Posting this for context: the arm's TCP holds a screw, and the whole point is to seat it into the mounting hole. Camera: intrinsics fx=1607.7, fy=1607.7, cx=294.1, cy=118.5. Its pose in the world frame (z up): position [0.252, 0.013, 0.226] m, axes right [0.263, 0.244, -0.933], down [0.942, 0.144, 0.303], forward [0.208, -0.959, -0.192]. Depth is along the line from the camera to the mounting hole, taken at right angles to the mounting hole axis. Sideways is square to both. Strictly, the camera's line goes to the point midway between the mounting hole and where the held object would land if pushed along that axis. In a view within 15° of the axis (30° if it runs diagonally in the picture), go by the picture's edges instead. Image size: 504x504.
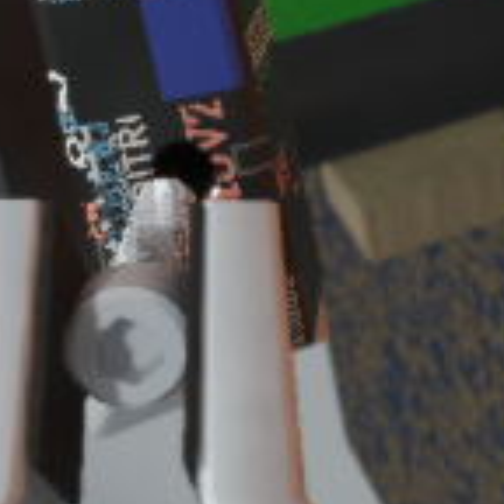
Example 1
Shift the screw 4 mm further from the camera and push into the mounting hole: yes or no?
No. Swing the screw's tail end 3.4 degrees to the left, pivoting on its tip. Then make that move, and guide it straight in.
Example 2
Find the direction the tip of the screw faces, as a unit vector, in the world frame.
[-0.03, -0.96, -0.26]
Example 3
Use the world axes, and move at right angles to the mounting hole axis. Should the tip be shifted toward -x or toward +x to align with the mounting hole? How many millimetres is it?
+x, 3 mm
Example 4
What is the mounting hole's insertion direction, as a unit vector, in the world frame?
[0.00, -0.95, -0.32]
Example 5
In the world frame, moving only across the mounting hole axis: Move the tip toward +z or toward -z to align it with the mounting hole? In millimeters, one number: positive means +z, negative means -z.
+2
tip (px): [166, 208]
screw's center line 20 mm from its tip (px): [146, 284]
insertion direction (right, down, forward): [0.06, -0.23, 0.97]
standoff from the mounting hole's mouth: 24 mm
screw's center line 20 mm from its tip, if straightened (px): [130, 281]
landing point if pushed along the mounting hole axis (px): [199, 143]
